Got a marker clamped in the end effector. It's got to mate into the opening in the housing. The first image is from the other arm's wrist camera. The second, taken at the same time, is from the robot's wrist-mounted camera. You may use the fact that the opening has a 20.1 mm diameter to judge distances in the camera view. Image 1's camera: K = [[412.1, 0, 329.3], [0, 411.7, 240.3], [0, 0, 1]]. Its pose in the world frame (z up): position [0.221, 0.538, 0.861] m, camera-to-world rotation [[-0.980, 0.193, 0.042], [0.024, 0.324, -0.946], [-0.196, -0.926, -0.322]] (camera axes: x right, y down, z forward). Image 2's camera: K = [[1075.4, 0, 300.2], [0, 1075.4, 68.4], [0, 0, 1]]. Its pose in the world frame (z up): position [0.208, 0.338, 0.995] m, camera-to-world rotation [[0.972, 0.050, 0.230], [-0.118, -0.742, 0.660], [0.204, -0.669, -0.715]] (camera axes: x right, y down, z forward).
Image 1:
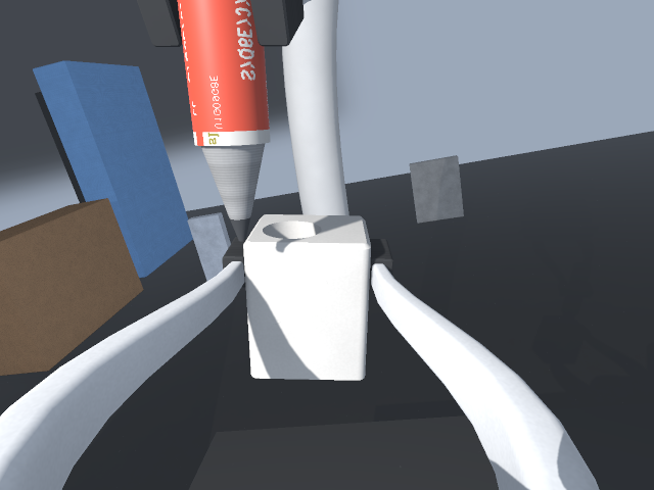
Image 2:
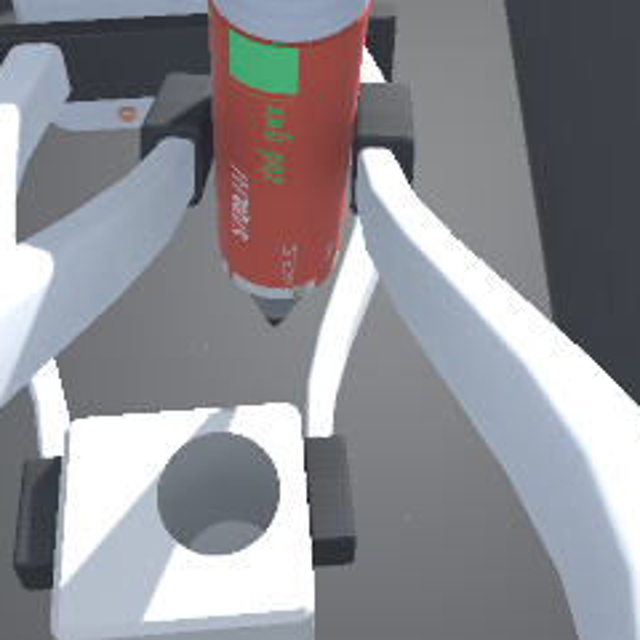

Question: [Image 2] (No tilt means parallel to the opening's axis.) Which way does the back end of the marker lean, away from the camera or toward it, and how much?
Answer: Toward the camera, 2.0 degrees.
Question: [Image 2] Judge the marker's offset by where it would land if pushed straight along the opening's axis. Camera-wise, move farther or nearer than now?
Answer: Nearer
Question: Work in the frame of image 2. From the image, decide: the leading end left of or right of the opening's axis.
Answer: right
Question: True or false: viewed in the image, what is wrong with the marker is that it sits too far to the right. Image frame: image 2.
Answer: True
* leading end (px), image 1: (242, 240)
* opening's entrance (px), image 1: (292, 229)
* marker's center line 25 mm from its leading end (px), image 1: (233, 147)
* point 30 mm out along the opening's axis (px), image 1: (290, 139)
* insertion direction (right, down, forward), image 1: [-0.01, 0.94, 0.33]
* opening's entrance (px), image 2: (218, 491)
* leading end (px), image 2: (274, 321)
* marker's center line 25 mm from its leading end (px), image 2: (278, 248)
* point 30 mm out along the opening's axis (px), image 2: (206, 411)
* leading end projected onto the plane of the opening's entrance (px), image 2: (275, 335)
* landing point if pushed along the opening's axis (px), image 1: (243, 257)
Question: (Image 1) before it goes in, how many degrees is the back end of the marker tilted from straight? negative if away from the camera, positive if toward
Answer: -2.3°
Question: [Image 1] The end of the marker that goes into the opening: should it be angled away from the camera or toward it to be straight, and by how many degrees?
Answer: Away from the camera, 2.3°
